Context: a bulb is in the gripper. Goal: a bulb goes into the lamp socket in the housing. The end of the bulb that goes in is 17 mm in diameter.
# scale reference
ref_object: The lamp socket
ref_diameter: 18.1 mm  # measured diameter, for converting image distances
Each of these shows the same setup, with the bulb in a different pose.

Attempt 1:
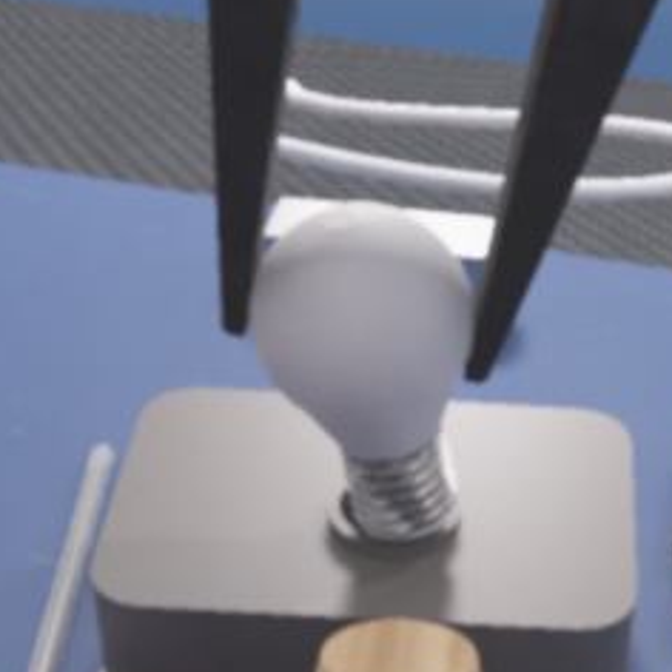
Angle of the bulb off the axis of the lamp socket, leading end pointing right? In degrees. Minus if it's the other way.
11
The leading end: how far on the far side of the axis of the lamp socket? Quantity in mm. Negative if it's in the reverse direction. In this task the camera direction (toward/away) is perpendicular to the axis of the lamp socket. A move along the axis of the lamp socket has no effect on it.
-4.1

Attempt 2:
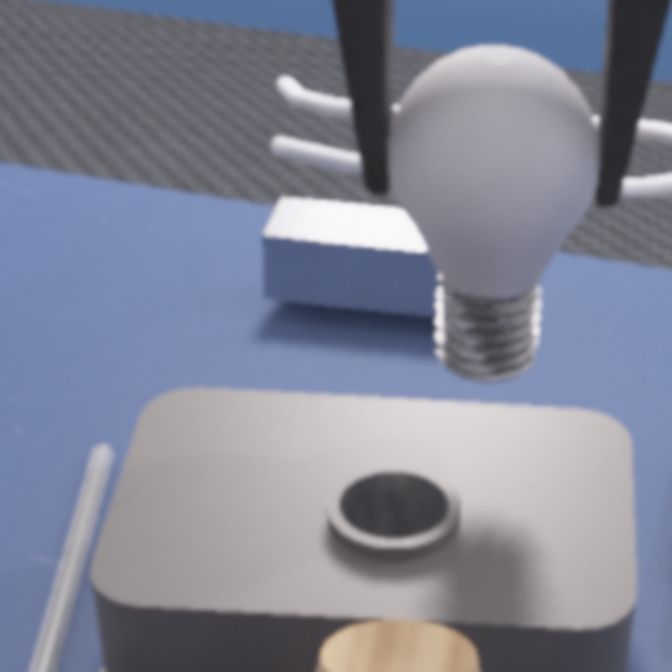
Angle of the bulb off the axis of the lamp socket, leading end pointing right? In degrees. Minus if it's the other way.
0
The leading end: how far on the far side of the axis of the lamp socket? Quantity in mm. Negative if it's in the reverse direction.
22.4

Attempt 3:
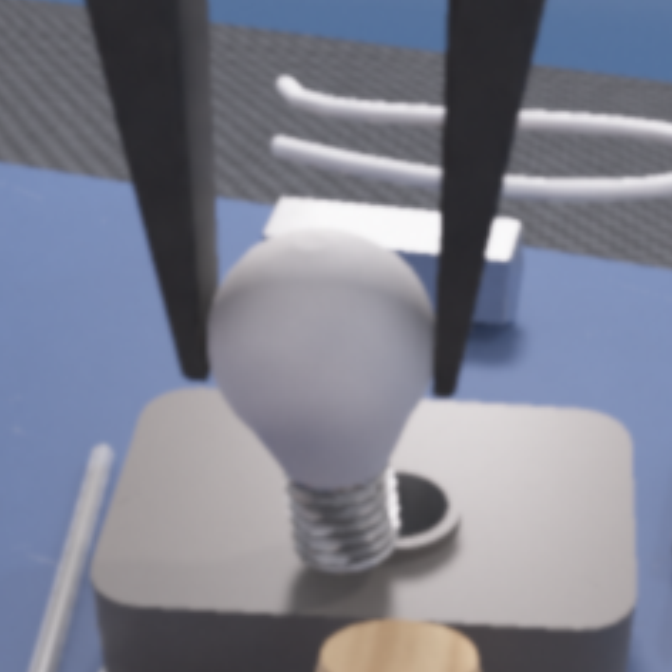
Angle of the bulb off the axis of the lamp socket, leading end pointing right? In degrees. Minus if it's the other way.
4
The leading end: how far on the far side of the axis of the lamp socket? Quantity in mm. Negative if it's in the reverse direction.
-10.5

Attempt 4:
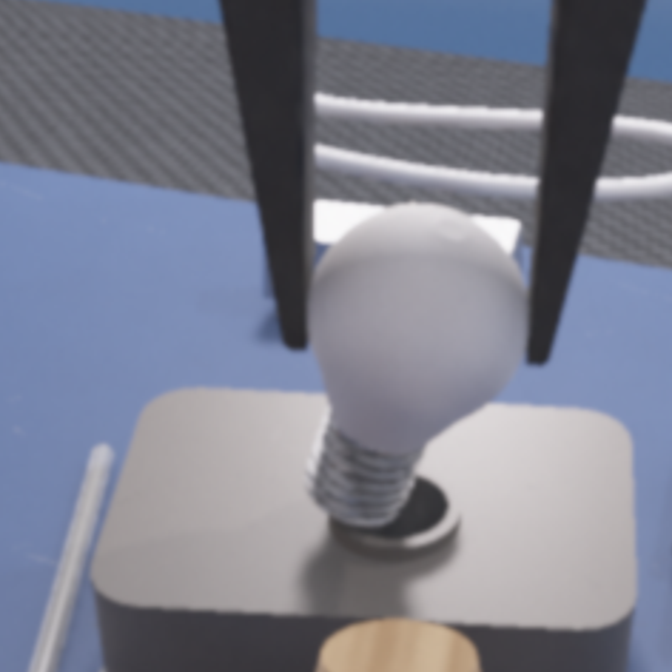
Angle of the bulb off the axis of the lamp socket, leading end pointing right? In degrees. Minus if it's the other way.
-16

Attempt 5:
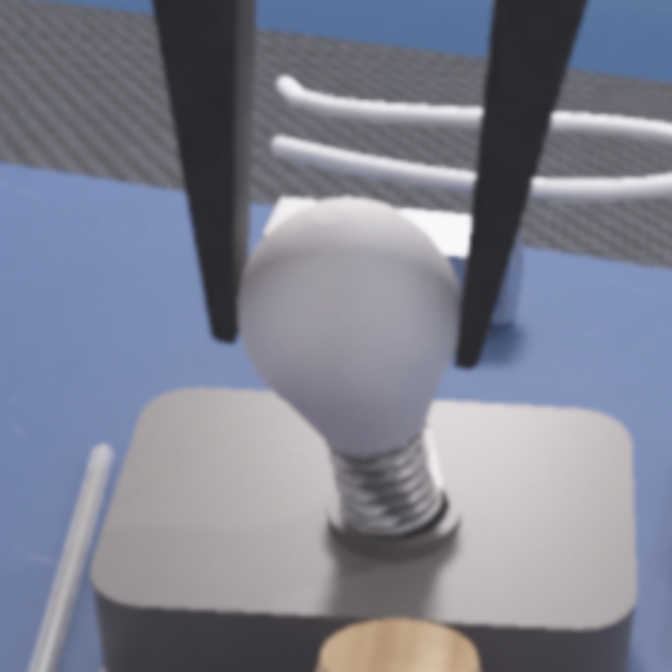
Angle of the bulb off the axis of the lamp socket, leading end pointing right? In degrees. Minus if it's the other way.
10
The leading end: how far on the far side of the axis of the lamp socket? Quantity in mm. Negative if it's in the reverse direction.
-2.0

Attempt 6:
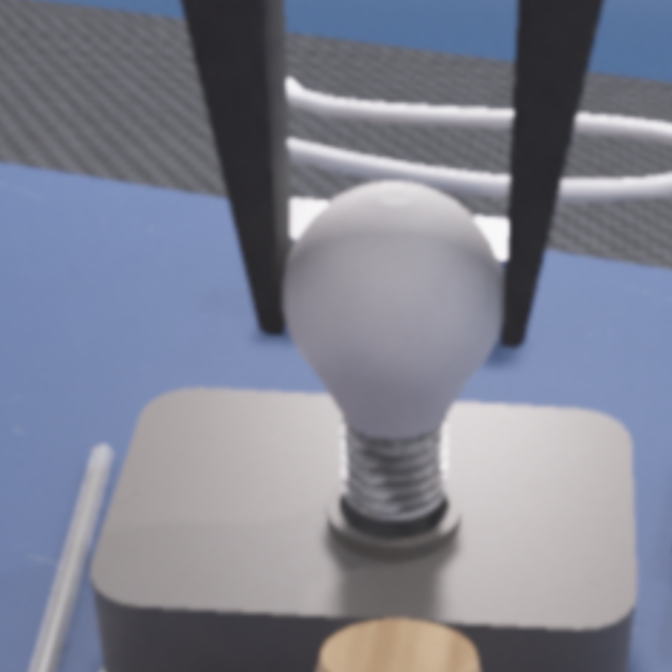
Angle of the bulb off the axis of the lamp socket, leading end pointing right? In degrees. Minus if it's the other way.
0
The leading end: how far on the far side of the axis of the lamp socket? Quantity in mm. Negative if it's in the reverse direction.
0.0

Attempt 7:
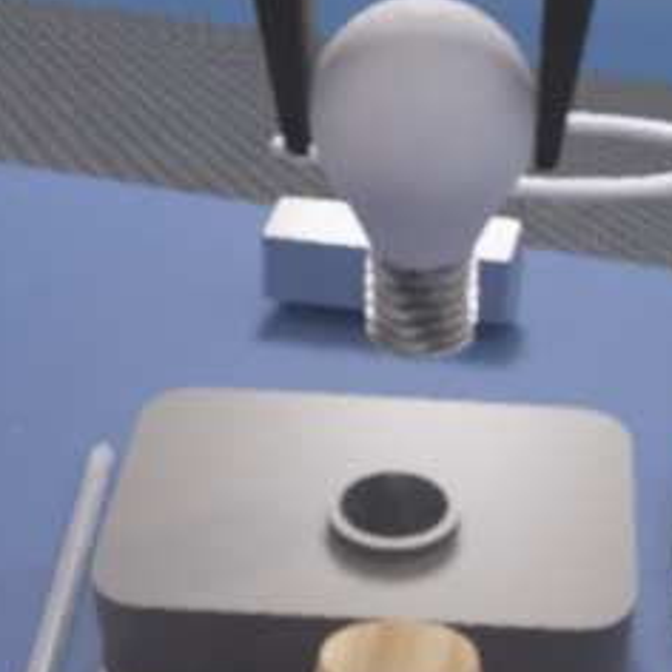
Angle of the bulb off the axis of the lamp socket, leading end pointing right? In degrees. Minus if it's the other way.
0
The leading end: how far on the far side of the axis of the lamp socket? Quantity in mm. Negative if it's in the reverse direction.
9.1

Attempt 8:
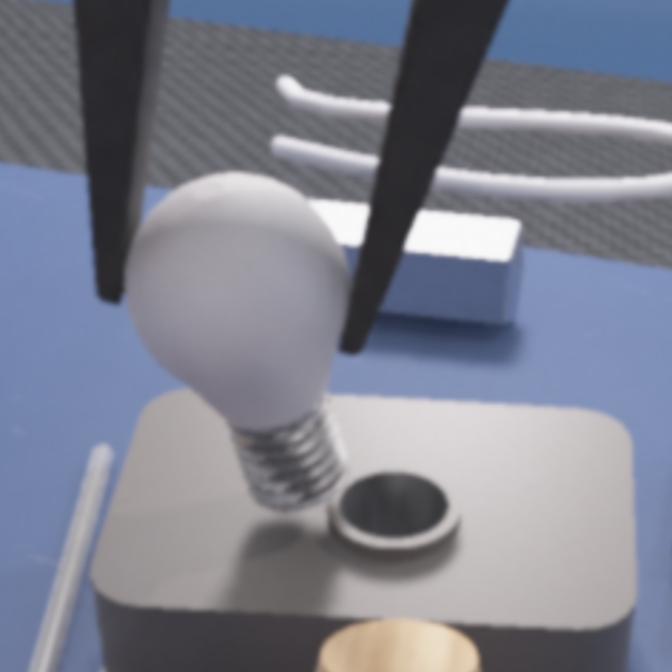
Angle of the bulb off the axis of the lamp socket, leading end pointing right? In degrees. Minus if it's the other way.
12
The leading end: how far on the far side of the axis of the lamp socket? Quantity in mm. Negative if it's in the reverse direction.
2.6
